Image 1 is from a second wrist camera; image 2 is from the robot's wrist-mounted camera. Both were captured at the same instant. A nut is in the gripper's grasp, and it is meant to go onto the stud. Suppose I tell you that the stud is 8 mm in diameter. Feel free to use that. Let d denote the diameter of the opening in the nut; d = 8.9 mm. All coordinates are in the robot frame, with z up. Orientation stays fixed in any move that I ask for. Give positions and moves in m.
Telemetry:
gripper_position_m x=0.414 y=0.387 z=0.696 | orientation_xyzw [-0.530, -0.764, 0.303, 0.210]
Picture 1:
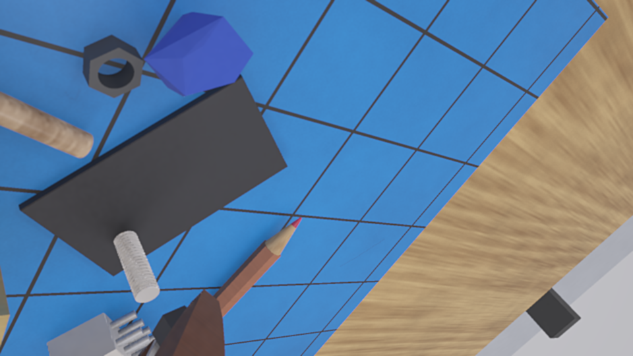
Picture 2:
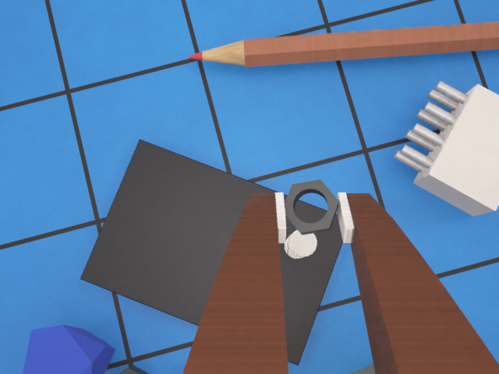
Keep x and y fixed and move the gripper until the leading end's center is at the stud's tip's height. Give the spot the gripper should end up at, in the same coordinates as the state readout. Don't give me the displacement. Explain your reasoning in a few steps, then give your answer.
Now at x=0.414 y=0.387 z=0.696
Move by x=0.000 y=0.000 z=-0.008
x: 0.414 + 0.000 = 0.414
y: 0.387 + 0.000 = 0.387
z: 0.696 - 0.008 = 0.688
Answer: x=0.414 y=0.387 z=0.688
